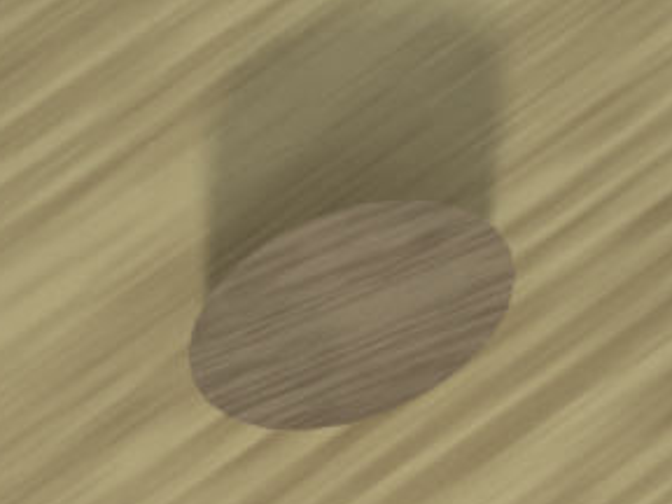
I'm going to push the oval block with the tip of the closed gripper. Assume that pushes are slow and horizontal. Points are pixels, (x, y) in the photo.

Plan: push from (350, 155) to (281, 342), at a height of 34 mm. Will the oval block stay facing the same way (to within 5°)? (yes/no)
no
